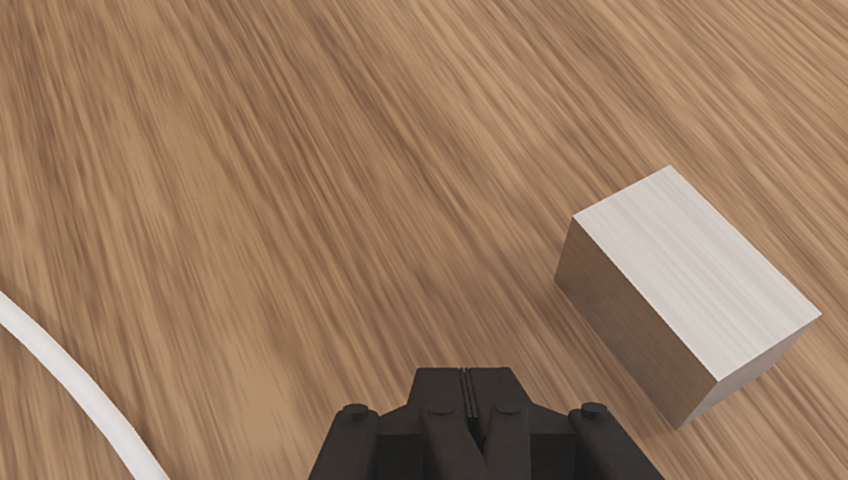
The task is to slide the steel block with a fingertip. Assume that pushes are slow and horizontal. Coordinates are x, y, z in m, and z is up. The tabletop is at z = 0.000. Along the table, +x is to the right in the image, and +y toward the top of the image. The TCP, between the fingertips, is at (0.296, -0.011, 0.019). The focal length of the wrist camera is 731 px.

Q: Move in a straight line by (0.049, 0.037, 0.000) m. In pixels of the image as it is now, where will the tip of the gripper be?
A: (655, 269)

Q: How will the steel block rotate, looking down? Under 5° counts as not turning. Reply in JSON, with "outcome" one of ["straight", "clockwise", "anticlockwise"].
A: {"outcome": "clockwise"}

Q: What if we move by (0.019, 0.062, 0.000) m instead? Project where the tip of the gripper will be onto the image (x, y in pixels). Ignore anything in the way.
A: (525, 188)

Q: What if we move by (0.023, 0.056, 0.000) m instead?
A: (545, 206)
